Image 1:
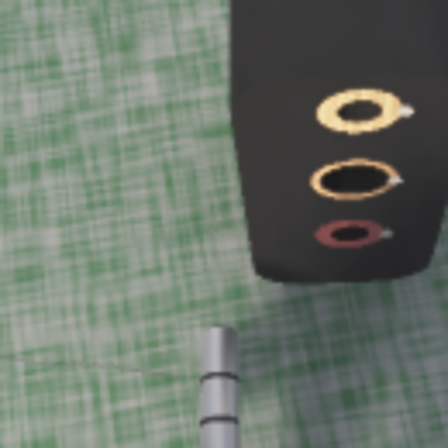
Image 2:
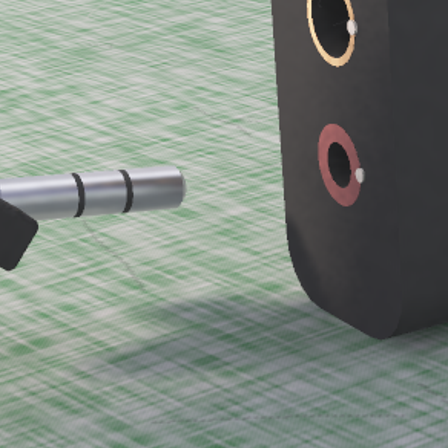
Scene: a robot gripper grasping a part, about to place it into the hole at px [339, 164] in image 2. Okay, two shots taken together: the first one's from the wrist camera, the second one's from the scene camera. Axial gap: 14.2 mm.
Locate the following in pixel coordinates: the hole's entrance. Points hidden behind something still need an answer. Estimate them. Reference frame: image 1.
x=350, y=233
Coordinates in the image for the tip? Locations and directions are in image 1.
x=219, y=329
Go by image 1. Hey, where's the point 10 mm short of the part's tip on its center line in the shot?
x=220, y=384
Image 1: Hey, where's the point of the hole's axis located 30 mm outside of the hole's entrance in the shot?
x=360, y=407
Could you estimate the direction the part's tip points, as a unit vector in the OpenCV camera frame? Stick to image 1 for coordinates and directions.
[-0.03, -0.87, 0.50]
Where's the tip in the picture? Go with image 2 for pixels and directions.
x=179, y=186
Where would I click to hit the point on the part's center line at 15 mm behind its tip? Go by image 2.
x=85, y=194
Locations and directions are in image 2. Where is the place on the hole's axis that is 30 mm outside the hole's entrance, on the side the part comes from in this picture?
x=145, y=208
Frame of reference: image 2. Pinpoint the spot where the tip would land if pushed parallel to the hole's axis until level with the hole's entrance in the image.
x=264, y=167
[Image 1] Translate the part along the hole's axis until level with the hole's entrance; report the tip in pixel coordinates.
x=219, y=252
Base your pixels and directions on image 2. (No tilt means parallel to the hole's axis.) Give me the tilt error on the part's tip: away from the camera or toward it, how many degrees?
Away from the camera, 3°
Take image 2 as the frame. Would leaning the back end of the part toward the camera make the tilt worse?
Yes
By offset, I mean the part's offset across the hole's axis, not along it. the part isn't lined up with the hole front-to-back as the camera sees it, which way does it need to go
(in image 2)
forward, toward the camera
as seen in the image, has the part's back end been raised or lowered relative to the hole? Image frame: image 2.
it's been raised.
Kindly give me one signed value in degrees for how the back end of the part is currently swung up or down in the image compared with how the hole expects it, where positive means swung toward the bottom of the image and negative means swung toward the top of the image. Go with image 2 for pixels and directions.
-7°
